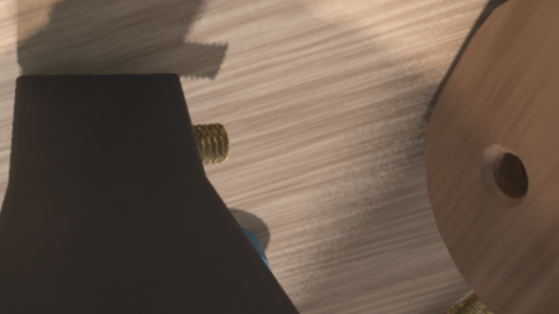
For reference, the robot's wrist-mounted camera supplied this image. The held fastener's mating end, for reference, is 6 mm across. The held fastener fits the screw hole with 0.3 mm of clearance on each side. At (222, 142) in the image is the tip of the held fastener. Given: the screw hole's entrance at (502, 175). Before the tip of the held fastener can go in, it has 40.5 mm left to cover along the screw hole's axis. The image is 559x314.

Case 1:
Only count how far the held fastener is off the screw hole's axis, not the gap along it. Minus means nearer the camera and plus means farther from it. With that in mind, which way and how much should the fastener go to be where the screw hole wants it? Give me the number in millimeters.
-5.5 mm
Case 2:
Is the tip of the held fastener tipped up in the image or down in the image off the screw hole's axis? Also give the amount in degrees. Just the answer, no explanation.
2° up
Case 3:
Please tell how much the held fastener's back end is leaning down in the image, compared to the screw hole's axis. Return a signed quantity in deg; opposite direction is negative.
2
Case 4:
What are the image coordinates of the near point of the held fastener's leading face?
(230, 141)
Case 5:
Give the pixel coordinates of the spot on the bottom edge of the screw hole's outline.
(507, 199)
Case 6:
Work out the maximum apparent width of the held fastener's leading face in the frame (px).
40
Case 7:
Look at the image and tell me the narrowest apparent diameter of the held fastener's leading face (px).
16
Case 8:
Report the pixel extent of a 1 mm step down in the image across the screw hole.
7.1
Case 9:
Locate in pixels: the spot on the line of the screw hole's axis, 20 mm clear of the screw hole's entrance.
(378, 184)
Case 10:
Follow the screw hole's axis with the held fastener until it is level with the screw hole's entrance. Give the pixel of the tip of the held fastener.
(466, 129)
